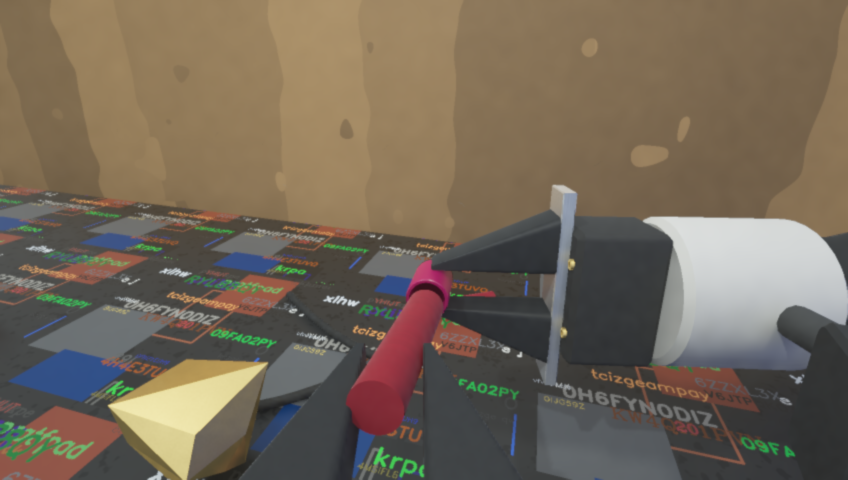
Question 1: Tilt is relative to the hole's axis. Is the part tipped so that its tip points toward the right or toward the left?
Its tip points toward the right.

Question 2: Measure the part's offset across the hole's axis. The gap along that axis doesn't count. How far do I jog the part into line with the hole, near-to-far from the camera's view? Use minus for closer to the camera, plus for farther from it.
+1.6 mm

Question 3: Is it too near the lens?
Yes

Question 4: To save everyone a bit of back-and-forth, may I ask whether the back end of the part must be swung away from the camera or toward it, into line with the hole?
Away

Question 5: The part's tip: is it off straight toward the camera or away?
Away, by 4°.

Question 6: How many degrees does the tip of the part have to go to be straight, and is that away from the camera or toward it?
4°, toward the camera
